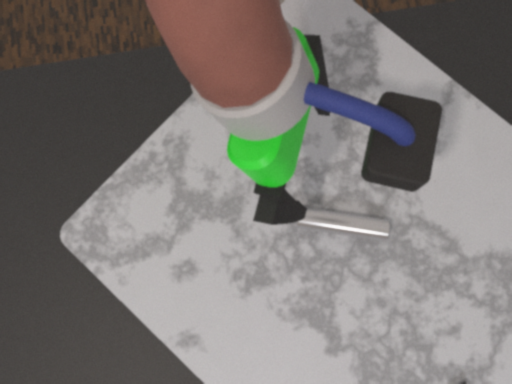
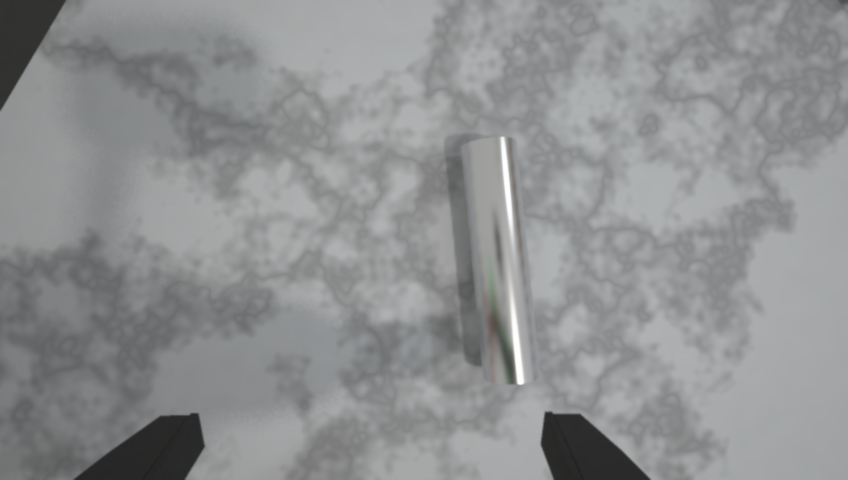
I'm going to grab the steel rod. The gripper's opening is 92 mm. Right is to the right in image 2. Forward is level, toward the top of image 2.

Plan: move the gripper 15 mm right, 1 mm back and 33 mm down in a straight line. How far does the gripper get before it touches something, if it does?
All the way
